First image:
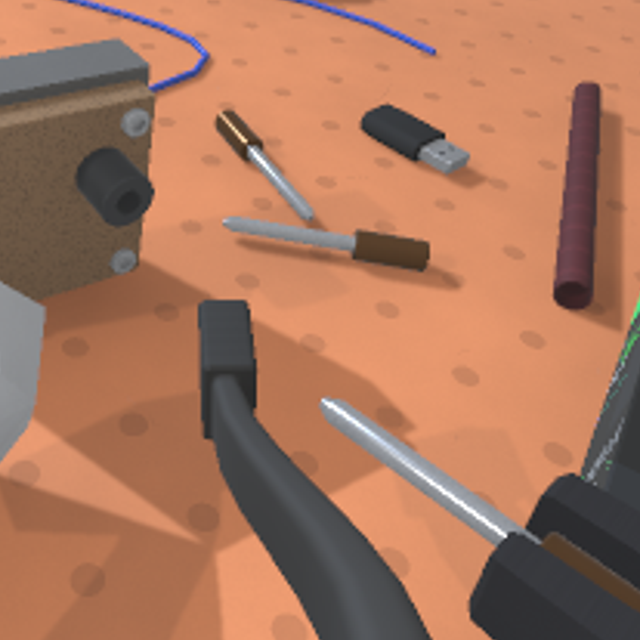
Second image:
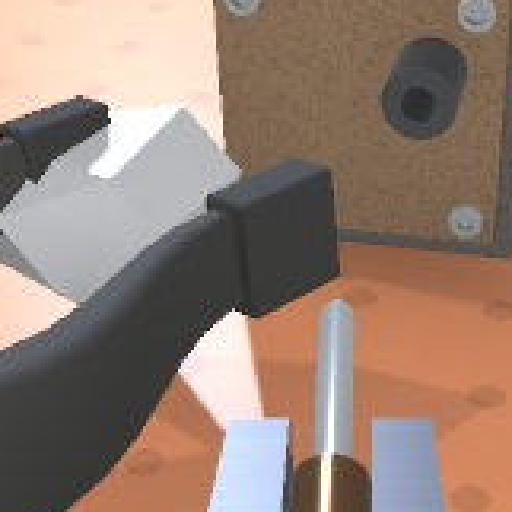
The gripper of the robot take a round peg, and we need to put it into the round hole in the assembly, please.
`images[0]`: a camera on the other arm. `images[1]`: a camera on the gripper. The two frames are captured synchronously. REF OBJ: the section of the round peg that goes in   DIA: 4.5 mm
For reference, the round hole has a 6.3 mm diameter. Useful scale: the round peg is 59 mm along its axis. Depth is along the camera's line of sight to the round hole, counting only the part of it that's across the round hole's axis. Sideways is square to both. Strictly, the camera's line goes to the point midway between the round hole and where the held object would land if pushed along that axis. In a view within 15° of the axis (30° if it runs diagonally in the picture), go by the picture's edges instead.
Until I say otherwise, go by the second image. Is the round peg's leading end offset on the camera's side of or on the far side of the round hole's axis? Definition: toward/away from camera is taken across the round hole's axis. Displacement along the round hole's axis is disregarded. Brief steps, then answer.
The second image: leading end at [337, 305], round hole at [418, 104]
The first image: leading end at [322, 402], round hole at [128, 202]
Let g be the gap along the axis, d the offset away from the second image's camera, and s the offset to the right in the second image
s ≈ 0.3 mm
In the second image it looks 28.0 mm out along the axis: 0.46 g + 0.89 d = 28.0
In the first image it looks 46.8 mm out along the axis: 0.73 g + 0.38 d + 0.57 s = 46.8
Solving: g = 65.0 mm, d = -2.1 mm
So: Camera's side
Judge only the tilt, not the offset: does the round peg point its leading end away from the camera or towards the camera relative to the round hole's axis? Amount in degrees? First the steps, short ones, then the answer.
Leading end at [337, 305]
30 mm back along its center line: [332, 440]
If it were straight, that would be at [279, 446]
The difference has a component of 22.0 px towards the camera
At about 6.4 px/mm, that's 22.0 / 6.4 = 3.4 mm
Its rear end leans asin(3.4 / 30) = 7° that way, so its leading end points away from the camera
So: 7° away
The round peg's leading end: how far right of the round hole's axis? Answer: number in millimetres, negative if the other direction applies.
0.3
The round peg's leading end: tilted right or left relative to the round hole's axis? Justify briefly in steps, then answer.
Leading end at [337, 305]
30 mm back along its center line: [332, 440]
If it were straight, that would be at [279, 446]
The difference has a component of 46.3 px right
At about 8.63 px/mm, that's 46.3 / 8.63 = 5.4 mm
Its rear end leans asin(5.4 / 30) = 10° that way, so its leading end points left
So: Left
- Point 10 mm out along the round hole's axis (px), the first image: [152, 228]
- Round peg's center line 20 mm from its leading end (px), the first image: [425, 476]
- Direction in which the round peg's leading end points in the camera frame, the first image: [-0.68, -0.45, 0.59]
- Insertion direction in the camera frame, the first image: [-0.51, -0.55, 0.67]
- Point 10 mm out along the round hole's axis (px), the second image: [407, 130]
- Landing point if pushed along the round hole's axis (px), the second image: [423, 96]
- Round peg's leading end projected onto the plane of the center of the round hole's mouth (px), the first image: [132, 196]
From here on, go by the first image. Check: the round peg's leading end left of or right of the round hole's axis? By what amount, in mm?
1.6 mm right
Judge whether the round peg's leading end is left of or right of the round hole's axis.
Right
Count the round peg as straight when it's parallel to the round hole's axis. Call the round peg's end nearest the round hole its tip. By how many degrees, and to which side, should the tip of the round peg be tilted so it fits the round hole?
11° to the right
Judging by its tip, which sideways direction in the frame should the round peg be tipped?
Right
